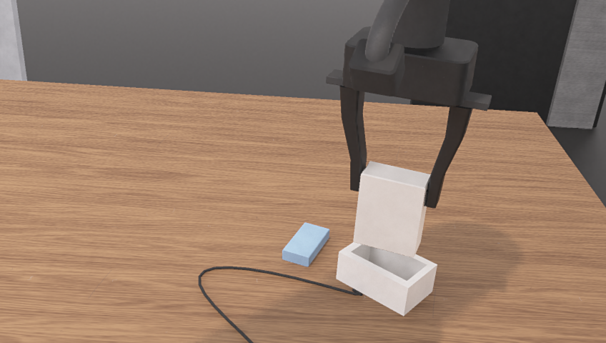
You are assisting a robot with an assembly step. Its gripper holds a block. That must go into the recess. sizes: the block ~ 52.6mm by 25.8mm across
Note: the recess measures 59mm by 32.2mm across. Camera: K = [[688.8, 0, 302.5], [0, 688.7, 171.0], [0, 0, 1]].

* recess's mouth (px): (388, 258)
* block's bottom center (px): (386, 242)
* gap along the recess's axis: 20.1 mm
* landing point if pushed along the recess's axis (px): (384, 261)

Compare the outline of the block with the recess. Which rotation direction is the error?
Counterclockwise

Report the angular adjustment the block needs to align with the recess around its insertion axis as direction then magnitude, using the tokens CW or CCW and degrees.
CW 19

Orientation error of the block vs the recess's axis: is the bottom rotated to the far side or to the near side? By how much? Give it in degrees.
0°

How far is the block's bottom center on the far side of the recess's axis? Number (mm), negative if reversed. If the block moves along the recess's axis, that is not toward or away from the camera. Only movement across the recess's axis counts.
-6.6

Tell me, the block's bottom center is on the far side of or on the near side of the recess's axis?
near side
